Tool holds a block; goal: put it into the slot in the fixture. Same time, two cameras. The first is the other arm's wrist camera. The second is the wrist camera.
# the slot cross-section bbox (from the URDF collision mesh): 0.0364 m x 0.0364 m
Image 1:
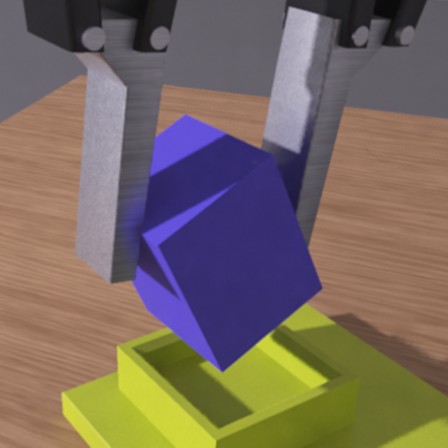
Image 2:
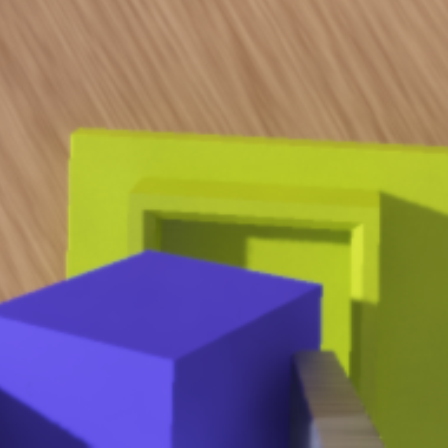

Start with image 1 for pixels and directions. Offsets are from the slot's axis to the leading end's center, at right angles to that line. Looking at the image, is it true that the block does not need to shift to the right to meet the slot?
No
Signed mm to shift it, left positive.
-0.9 mm
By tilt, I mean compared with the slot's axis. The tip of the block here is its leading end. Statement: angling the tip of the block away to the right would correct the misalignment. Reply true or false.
false
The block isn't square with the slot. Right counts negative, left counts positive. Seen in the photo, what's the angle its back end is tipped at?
19°
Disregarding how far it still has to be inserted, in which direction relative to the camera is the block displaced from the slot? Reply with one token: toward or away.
toward
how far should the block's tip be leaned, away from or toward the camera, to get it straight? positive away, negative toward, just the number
-15°
